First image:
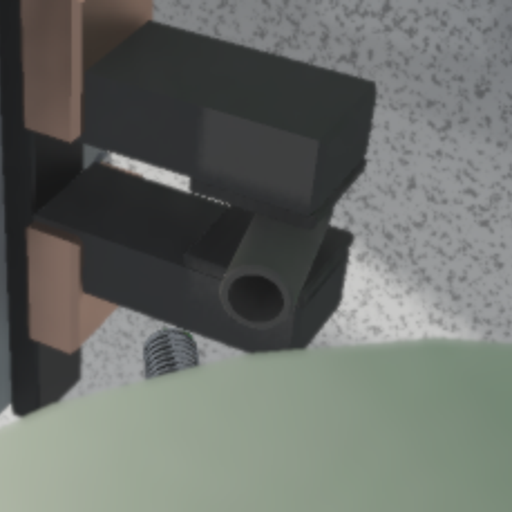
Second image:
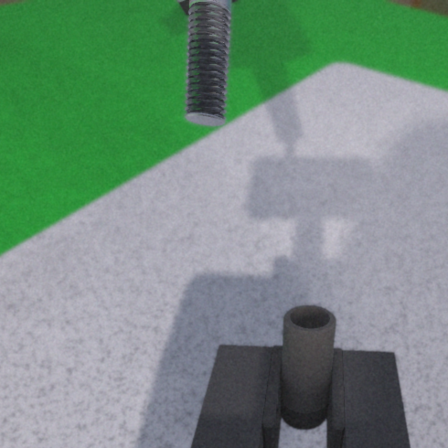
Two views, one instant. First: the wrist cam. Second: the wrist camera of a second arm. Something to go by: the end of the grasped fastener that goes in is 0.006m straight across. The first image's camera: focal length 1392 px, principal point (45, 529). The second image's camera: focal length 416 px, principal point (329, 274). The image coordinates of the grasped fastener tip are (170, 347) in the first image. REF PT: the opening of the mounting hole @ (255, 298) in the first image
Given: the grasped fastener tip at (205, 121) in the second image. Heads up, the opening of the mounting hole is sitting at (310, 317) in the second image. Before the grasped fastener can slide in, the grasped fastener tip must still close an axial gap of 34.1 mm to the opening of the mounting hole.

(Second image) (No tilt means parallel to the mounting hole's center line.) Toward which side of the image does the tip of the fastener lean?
Left

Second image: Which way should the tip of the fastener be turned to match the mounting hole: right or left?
Right

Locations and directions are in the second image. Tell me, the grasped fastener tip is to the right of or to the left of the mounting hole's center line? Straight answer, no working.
Left

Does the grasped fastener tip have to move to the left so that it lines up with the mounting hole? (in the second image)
No

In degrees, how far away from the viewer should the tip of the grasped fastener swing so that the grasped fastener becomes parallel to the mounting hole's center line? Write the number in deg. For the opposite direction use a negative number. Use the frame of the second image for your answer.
21.2

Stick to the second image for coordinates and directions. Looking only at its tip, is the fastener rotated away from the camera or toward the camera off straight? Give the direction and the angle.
Toward the camera, 21.2°
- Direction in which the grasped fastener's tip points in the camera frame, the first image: [-0.01, -0.73, 0.68]
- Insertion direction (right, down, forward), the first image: [0.36, -0.68, 0.64]
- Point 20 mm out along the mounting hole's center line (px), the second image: (316, 216)
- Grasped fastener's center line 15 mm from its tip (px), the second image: (210, 13)
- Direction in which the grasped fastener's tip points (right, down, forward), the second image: [-0.07, 0.99, 0.09]
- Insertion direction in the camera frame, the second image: [-0.07, 0.89, 0.44]
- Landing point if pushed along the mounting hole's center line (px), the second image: (216, 317)
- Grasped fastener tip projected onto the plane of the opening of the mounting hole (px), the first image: (253, 182)

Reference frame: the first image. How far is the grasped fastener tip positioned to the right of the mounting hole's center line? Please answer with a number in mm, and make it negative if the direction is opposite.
-7

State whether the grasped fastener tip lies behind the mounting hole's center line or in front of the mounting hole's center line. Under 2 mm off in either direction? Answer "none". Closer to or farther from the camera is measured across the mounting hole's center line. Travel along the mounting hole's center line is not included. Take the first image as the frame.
In front

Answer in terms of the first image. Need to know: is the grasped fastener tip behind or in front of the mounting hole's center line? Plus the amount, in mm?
In front, 16 mm
